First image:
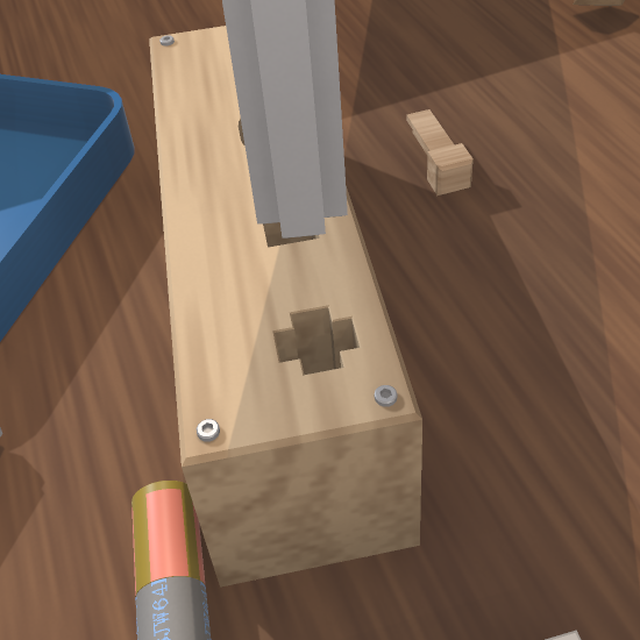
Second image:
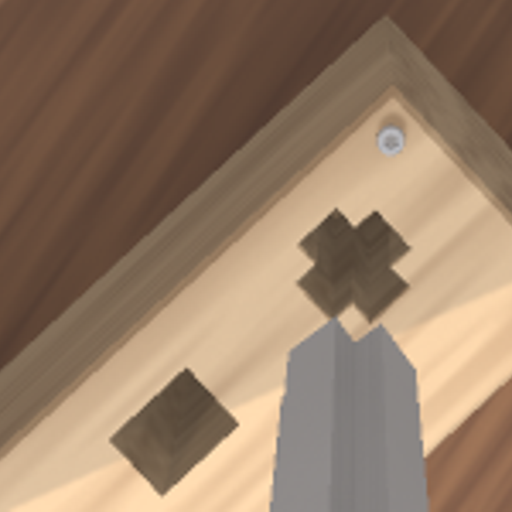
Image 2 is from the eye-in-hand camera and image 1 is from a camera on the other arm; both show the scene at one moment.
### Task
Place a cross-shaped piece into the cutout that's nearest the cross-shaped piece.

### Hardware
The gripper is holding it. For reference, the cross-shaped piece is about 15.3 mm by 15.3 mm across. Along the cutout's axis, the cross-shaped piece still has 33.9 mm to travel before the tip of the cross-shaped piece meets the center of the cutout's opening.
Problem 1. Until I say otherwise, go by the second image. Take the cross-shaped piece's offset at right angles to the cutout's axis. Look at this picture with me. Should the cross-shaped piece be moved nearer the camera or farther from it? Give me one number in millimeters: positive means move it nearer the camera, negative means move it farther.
+0.6 mm
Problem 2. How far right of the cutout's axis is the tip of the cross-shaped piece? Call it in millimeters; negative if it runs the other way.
-0.5
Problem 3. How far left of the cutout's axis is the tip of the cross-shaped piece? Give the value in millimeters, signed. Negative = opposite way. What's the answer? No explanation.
0.5
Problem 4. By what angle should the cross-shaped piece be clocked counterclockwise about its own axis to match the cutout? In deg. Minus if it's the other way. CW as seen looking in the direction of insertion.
6
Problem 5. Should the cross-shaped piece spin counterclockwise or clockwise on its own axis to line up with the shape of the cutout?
Counterclockwise
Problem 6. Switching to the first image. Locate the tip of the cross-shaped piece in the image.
(301, 209)
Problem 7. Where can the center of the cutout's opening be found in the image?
(316, 339)
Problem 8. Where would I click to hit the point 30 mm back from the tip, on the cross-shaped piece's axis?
(285, 59)
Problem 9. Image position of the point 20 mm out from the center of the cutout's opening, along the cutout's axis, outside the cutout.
(309, 268)
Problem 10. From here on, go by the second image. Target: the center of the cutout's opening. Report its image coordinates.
(353, 265)
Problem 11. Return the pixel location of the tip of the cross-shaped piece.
(348, 380)
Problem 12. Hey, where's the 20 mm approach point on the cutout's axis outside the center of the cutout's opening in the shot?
(353, 325)
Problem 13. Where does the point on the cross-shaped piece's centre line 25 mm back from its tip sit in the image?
(347, 494)
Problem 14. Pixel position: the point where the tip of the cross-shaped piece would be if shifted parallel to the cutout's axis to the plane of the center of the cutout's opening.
(349, 269)
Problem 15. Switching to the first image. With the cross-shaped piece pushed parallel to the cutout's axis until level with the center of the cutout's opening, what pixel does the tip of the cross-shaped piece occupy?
(315, 335)
